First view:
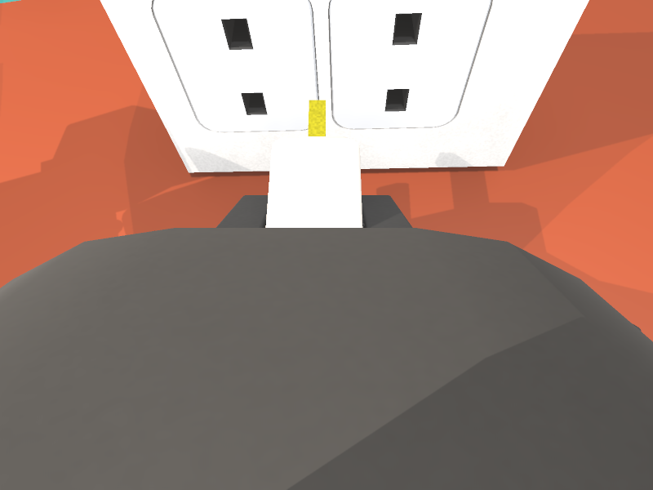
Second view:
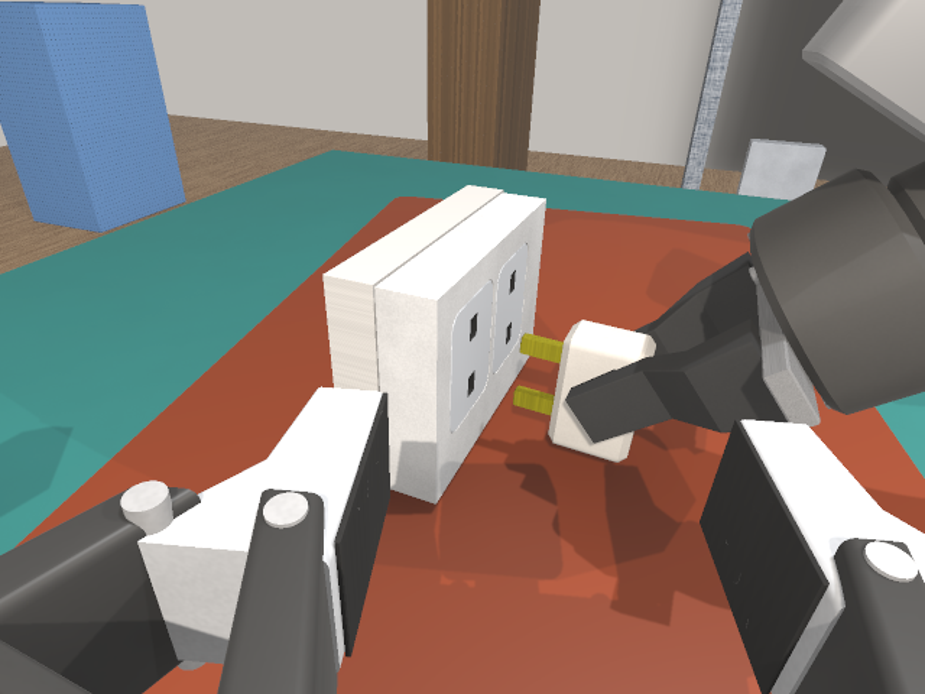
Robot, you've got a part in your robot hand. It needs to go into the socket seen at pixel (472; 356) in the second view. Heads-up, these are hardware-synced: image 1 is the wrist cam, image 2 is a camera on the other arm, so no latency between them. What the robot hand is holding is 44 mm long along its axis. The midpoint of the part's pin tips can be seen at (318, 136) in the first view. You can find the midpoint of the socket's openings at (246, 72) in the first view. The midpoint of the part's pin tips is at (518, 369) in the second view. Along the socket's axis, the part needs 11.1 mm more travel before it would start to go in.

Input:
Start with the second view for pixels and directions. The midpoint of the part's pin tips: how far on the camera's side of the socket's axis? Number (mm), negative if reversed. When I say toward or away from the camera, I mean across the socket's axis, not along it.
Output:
-21.8

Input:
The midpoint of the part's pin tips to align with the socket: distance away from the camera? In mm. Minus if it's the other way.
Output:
-21.8
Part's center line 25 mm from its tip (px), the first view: (317, 218)
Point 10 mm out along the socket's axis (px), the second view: (500, 363)
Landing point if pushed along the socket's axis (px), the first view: (318, 106)
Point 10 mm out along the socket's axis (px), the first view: (243, 101)
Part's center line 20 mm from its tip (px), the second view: (572, 383)

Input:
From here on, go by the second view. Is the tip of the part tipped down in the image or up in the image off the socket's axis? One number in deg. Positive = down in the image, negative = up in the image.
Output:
-1.5

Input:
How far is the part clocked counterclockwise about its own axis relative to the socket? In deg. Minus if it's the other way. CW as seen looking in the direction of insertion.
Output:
-2.0

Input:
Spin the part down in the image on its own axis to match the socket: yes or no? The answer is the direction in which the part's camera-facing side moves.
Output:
Yes

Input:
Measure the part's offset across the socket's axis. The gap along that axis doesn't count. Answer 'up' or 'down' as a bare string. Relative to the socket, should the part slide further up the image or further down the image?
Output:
up

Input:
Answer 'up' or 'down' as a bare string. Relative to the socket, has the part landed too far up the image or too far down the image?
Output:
down
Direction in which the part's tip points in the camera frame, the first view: [0.00, -0.90, 0.44]
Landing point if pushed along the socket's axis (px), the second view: (489, 362)
